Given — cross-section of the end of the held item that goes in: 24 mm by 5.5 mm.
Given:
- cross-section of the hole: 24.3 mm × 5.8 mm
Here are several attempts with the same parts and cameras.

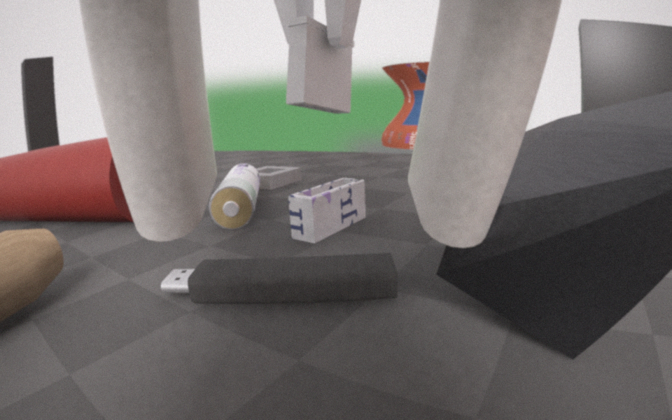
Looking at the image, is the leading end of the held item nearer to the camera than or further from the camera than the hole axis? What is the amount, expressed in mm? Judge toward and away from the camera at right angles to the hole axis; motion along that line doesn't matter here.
Nearer, 2.9 mm
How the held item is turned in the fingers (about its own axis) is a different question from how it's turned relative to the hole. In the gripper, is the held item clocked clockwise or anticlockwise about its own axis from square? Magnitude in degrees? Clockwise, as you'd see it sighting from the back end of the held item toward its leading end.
Clockwise, 11°
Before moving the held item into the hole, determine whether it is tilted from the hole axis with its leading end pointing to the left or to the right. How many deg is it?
Left, 5°
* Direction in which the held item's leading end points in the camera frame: [-0.03, 0.99, 0.15]

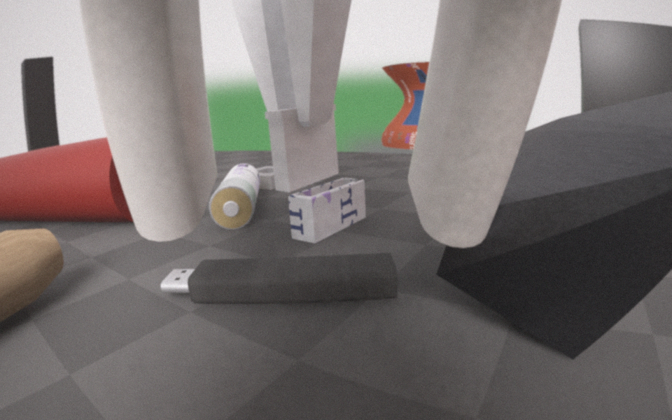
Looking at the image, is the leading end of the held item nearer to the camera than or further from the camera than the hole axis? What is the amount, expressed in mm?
Further, 5.4 mm
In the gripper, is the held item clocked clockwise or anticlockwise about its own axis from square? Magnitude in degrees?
0°
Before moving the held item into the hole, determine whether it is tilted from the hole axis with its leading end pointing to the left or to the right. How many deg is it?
Right, 1°
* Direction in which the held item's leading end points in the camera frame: [0.07, 0.95, 0.30]
